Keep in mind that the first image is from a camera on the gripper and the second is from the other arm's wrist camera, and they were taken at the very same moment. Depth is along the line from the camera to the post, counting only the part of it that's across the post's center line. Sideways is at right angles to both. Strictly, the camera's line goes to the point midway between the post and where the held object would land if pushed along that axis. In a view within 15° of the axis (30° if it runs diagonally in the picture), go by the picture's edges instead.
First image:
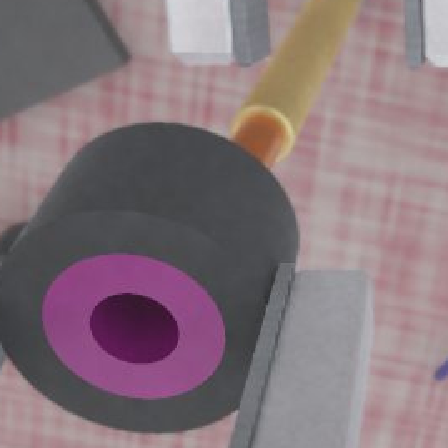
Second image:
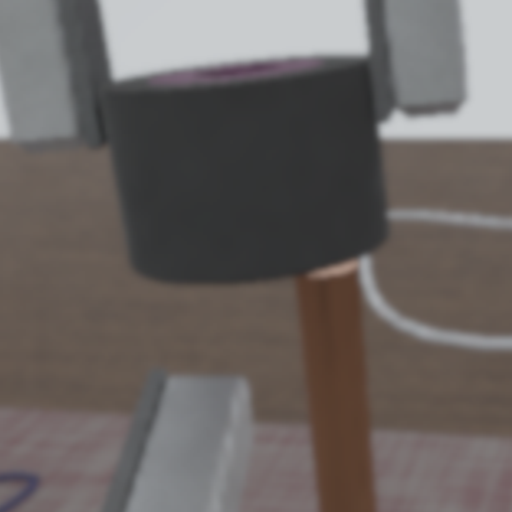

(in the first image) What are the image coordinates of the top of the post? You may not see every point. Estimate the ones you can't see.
(169, 303)

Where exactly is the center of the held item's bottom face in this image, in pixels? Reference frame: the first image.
(178, 228)

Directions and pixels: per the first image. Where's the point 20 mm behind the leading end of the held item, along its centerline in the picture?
(136, 324)

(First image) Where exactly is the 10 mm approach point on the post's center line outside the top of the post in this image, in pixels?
(146, 344)

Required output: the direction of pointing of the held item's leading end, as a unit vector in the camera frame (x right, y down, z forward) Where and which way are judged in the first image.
[0.00, -0.54, 0.84]

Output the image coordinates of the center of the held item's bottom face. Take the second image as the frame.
(262, 251)

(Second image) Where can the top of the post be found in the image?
(325, 264)

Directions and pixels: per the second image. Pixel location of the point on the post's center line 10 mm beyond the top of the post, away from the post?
(319, 190)

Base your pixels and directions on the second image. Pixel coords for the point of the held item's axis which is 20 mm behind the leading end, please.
(237, 78)

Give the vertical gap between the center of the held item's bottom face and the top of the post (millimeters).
7.0 mm

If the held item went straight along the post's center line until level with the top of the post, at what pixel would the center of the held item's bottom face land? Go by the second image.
(268, 307)

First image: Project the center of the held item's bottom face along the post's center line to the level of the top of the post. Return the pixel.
(193, 203)

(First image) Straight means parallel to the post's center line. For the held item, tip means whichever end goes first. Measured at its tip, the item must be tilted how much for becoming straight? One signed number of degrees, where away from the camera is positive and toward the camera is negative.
+2°

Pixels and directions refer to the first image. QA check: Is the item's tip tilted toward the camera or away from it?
The tip is tilted 2° toward the camera.

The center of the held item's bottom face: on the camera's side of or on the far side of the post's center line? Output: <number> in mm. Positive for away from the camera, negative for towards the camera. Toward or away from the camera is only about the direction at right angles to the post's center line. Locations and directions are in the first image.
-15.8

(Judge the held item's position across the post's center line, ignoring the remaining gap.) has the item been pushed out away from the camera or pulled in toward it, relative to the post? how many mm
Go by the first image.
pulled in toward the camera, 15.8 mm

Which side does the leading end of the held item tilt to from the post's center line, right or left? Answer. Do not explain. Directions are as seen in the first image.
Left

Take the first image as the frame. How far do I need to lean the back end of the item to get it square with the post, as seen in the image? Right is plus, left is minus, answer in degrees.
-4°

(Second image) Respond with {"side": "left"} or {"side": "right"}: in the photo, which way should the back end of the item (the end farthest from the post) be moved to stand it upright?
{"side": "right"}

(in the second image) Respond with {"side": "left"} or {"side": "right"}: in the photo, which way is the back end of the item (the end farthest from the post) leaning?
{"side": "left"}
